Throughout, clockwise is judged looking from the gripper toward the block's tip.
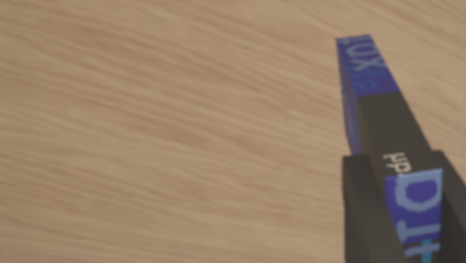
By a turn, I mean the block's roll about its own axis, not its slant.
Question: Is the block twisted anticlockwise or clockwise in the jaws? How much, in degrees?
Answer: anticlockwise, 5°
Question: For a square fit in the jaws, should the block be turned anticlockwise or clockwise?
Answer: clockwise
